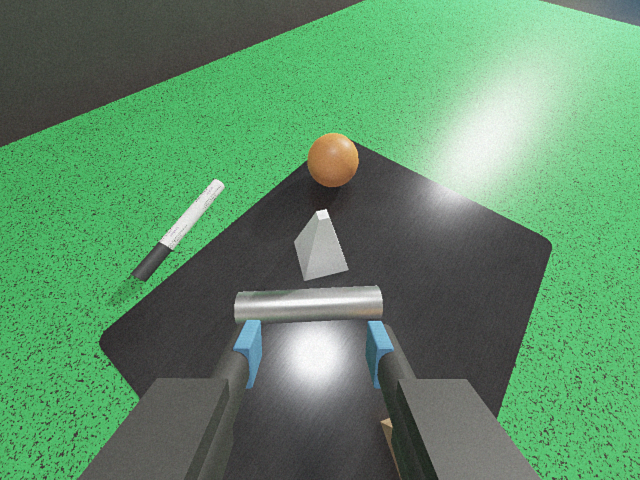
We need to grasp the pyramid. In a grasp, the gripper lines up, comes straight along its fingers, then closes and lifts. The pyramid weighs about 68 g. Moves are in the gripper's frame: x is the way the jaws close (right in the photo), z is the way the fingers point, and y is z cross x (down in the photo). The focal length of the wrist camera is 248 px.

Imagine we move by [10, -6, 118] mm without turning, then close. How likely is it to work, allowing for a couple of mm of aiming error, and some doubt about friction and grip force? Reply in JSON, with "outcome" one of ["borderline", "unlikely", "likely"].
{"outcome": "unlikely"}

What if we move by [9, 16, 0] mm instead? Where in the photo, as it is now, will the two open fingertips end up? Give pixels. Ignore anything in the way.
[281, 366] and [382, 366]

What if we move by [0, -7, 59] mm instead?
[279, 275] and [350, 276]
